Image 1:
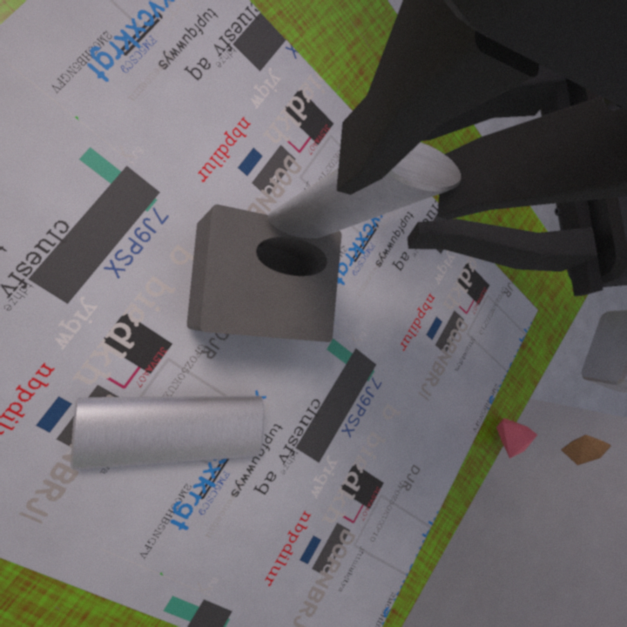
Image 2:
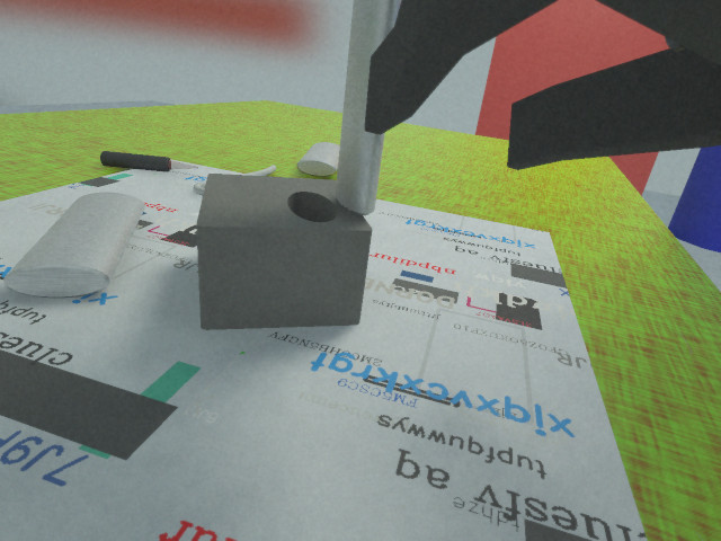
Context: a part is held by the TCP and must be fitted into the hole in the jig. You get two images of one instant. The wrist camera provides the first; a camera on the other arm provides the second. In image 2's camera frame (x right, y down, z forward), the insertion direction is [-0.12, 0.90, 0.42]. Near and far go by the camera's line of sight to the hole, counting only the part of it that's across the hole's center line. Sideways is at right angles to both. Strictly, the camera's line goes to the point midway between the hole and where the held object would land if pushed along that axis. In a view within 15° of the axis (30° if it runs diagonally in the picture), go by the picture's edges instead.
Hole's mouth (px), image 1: (293, 256)
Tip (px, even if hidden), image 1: (299, 223)
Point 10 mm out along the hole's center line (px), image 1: (300, 254)
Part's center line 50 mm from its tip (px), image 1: (345, 201)
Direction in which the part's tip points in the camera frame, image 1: [-0.43, -0.01, 0.90]
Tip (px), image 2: (354, 202)
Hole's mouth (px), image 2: (312, 205)
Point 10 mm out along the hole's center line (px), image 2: (313, 182)
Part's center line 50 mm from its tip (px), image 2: (368, 78)
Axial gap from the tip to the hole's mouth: 2 mm
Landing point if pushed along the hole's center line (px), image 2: (353, 207)
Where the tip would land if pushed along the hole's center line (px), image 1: (297, 224)
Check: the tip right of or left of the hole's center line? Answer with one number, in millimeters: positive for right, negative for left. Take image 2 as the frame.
18
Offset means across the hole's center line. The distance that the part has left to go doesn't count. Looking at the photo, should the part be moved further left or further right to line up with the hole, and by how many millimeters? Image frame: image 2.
Further left, 18 mm
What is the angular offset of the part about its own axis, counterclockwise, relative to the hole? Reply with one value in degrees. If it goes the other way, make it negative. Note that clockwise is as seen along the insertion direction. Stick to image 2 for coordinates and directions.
0
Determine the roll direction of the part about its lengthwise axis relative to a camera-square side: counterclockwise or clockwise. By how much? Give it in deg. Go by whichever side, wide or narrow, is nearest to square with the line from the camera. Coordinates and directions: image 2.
Counterclockwise, 15°
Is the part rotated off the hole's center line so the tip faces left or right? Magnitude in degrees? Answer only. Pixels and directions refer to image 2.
0°
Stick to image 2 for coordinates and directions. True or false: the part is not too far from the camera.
False
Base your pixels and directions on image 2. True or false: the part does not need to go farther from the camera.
True
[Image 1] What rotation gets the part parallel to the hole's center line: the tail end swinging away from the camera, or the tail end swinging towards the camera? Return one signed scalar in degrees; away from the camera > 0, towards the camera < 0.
0
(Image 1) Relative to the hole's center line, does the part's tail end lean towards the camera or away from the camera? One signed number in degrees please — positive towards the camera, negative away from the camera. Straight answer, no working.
0
